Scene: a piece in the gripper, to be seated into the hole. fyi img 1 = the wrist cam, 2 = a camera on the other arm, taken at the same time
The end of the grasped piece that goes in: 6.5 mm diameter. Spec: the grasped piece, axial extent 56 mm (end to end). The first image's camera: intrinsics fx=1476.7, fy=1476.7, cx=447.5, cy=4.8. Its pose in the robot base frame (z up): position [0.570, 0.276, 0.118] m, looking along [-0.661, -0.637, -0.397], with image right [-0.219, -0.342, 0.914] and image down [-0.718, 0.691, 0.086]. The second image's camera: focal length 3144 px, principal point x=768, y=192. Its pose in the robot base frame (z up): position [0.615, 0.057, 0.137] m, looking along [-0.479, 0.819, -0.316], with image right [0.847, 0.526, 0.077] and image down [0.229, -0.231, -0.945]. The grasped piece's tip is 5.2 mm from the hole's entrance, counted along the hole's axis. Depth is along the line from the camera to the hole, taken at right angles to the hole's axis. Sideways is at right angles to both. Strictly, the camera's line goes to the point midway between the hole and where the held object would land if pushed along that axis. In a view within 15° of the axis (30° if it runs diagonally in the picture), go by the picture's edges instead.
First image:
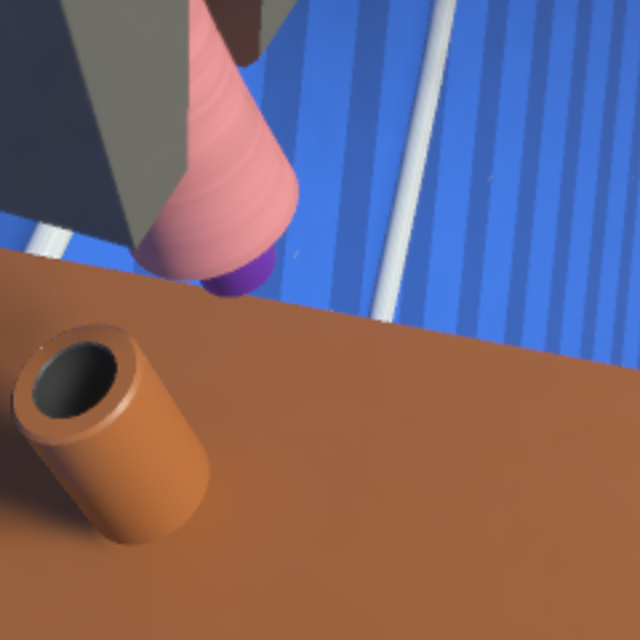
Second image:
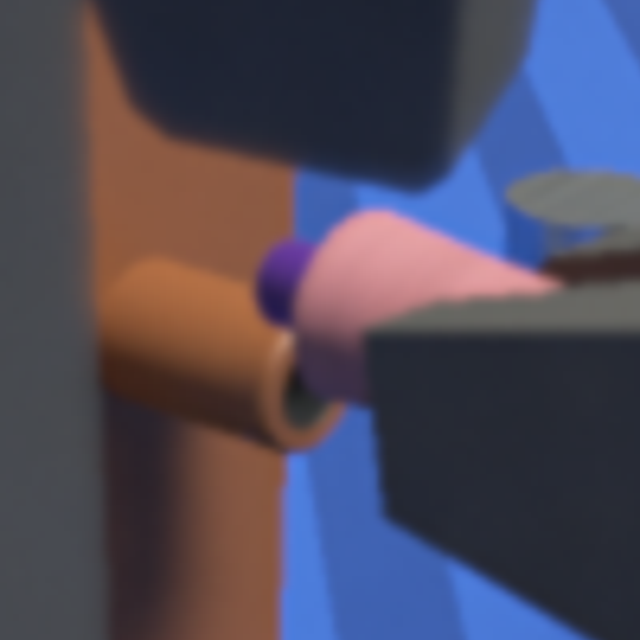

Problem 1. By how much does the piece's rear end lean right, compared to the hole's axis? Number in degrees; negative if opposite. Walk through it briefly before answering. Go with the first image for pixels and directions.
Leading end at x=238, y=266
10 mm back along its center line: x=200, y=183
If it were straight, that would be at x=197, y=187
The difference has a component of 4.4 px right
At about 13.42 px/mm, that's 4.4 / 13.42 = 0.3 mm
Its rear end leans asin(0.3 / 10) = 2° that way, so its leading end points left
=> +2
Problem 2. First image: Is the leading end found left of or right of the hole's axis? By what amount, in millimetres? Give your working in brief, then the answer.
Leading end at x=238, y=266, hole at x=74, y=379
Gap along the axis ≈ 5.2 mm
Pushed straight in, it lands at x=258, y=304
Its miss has a component of 195.8 px right
Scale that way ≈ 12.65 px/mm
Offset = 195.8 / 12.65 = 15.5 mm
=> Right, 15.5 mm
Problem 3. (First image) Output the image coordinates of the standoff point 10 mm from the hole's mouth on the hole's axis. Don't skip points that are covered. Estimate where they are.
x=24, y=308
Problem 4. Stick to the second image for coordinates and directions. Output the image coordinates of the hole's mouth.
x=312, y=384
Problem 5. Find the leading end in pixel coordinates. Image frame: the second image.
x=283, y=281
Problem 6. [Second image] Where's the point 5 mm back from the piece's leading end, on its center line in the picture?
x=336, y=299
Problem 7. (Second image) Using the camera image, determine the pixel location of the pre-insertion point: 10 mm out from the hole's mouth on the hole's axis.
x=417, y=419
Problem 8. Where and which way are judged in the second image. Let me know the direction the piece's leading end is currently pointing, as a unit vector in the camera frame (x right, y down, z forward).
[-0.83, -0.23, 0.51]
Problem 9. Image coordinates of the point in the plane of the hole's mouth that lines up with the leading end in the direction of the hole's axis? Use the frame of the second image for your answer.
x=228, y=264
